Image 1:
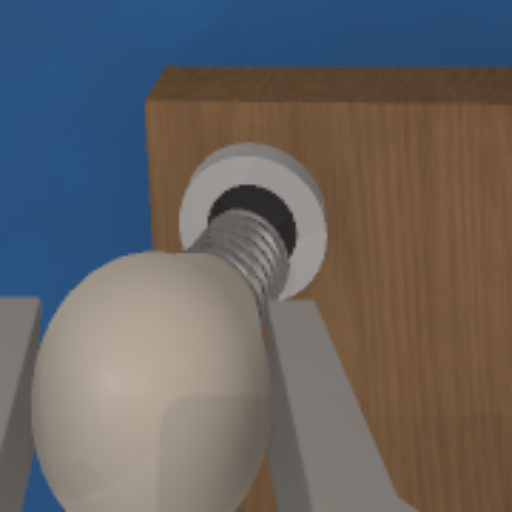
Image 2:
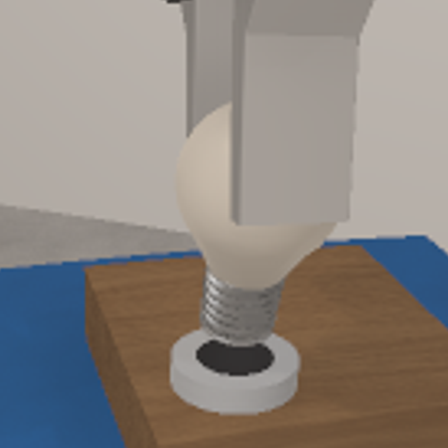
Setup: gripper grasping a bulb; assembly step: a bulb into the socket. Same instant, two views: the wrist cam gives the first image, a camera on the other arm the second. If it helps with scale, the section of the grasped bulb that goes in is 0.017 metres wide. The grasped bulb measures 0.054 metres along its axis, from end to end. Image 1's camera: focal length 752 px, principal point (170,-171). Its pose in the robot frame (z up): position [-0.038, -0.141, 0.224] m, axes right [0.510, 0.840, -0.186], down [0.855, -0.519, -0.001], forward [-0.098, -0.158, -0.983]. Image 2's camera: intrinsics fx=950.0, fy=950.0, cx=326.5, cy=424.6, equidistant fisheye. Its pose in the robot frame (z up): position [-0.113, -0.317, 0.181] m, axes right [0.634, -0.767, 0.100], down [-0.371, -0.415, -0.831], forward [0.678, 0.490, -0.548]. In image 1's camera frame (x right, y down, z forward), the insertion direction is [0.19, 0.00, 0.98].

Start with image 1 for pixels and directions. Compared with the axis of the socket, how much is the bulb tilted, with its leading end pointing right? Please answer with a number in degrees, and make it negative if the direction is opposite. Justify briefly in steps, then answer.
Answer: Leading end at (247,253)
50 mm back along its center line: (103,457)
If it were straight, that would be at (211,486)
The difference has a component of 114.1 px left
At about 8.36 px/mm, that's 114.1 / 8.36 = 13.6 mm
Its back end leans asin(13.6 / 50) = 16° that way, so its leading end points right
Final answer: 16
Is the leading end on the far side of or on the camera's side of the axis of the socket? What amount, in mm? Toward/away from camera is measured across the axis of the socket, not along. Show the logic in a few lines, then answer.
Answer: Image 1: leading end at (247,253), socket at (251,229)
Image 2: leading end at (236,321), socket at (235,355)
Let g be the gap along the axis, d the offset away from image 1's camera, and s the offset to the right in image 1
s ≈ -0.1 mm
In image 1 it looks 3.9 mm out along the axis: 0.47 g + 0.88 d = 3.9
In image 2 it looks 7.4 mm out along the axis: 0.87 g + 0.06 d + 0.49 s = 7.4
Solving: g = 8.6 mm, d = -0.1 mm
Final answer: camera's side, 0.1 mm
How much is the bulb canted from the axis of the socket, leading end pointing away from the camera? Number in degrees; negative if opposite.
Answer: -3
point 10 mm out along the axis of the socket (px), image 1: (247,258)
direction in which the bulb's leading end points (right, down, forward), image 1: [0.45, -0.01, 0.89]
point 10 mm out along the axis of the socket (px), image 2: (237,315)
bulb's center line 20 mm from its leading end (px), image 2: (249,250)
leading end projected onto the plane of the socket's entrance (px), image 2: (234,355)
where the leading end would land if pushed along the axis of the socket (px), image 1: (251,229)
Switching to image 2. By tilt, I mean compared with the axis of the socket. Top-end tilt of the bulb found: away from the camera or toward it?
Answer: The top end is tilted 15° toward the camera.
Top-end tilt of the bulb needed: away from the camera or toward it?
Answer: The top end needs tilting 15° away from the camera.
